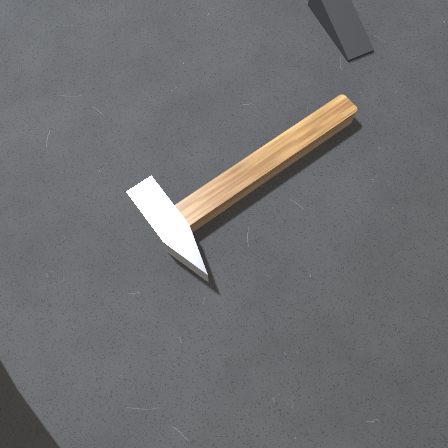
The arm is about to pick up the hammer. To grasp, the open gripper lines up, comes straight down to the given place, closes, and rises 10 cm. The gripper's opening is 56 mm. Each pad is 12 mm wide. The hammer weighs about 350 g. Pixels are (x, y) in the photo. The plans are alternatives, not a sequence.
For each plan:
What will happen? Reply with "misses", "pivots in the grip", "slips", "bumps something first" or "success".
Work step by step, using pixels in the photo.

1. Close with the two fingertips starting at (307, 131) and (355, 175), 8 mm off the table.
Way in: a finger hits the hammer at (313, 120).
Answer: bumps something first

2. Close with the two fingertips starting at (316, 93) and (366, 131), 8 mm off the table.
Way in: clear.
The fingers overlap it by 10 mm from their tips.
Width at the pads: 22 mm
Once gripped, the pads press on it about 5° from head-on.
Weight: about 350 g
Center of mass: (179, 216), 170 mm horizontally from the middle of where it's gripped
That's more twist than the pads can resist.
Answer: pivots in the grip
